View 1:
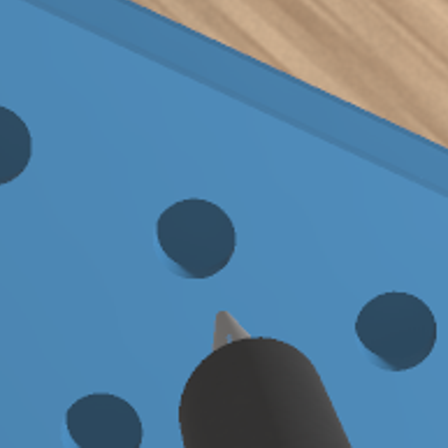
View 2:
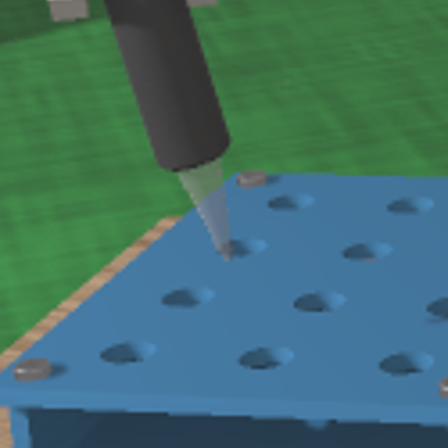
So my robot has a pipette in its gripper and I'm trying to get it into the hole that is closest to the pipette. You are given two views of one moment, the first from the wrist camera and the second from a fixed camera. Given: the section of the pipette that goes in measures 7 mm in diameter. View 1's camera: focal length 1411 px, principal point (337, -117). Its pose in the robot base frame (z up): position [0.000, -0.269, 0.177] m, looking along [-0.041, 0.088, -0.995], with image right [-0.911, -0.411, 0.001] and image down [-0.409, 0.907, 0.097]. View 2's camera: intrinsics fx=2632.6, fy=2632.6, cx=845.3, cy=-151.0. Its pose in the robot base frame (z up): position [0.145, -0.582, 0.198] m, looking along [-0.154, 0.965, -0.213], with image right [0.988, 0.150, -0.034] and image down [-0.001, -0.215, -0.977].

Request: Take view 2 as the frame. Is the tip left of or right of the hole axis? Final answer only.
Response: Left
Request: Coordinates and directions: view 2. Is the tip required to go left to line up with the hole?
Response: No
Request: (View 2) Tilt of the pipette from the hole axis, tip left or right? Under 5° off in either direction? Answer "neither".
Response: Right
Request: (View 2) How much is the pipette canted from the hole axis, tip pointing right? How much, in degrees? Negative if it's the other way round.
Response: +11.6
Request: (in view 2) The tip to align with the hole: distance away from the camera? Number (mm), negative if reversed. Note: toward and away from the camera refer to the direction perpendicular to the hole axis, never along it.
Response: -1.6
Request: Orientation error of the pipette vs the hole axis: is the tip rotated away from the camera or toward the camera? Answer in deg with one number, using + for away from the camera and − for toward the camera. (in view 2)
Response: +1.1
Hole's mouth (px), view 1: (194, 239)
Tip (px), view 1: (223, 318)
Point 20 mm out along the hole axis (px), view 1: (171, 318)
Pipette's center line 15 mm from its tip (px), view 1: (246, 388)
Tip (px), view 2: (229, 260)
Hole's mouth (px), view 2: (266, 357)
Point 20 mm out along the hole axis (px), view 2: (255, 236)
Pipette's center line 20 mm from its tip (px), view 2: (191, 143)
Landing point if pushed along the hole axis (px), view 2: (237, 357)
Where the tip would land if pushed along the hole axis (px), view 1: (235, 254)
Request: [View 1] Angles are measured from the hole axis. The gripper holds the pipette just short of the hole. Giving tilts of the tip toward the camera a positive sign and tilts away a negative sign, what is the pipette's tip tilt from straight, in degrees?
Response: -3.6°
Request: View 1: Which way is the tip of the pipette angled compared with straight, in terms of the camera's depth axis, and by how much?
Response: Away from the camera, 3.6°
